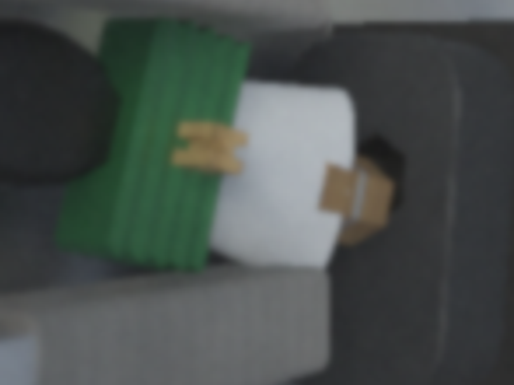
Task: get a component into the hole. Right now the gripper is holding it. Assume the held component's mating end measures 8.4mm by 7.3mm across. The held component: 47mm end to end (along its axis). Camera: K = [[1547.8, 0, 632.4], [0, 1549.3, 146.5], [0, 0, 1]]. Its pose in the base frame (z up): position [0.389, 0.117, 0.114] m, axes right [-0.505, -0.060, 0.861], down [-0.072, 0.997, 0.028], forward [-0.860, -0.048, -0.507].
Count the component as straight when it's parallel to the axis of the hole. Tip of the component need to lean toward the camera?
No

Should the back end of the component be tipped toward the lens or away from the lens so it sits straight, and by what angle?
Toward the lens, 5°

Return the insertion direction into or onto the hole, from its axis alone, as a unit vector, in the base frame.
[-1.00, 0.00, 0.00]

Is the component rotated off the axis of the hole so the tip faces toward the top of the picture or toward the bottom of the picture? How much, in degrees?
Down, 9°

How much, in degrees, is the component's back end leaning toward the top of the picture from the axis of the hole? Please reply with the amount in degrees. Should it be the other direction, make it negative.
9

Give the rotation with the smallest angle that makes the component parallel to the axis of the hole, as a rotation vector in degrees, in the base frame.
[0, -4, 9]

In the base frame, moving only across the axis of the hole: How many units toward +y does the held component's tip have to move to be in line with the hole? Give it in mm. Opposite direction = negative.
-2

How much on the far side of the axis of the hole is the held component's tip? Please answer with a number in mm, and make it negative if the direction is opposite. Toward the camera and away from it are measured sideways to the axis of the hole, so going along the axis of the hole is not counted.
0
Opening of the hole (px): x=371, y=178
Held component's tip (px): x=363, y=203
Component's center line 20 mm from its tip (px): x=202, y=156
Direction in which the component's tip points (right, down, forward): [0.55, 0.23, 0.80]
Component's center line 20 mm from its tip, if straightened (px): x=209, y=193
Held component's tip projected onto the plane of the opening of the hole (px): x=371, y=203
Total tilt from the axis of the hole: 10°
